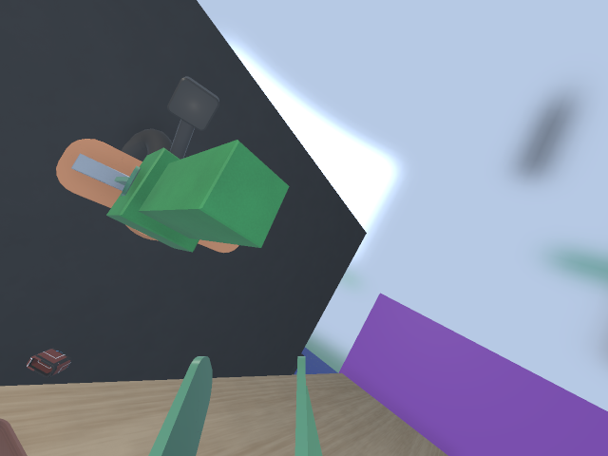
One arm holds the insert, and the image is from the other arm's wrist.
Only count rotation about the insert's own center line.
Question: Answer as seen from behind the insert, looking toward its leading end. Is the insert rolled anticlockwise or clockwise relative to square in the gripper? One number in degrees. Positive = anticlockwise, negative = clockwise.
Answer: 4
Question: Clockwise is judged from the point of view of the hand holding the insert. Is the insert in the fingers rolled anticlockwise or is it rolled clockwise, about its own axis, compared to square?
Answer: Anticlockwise
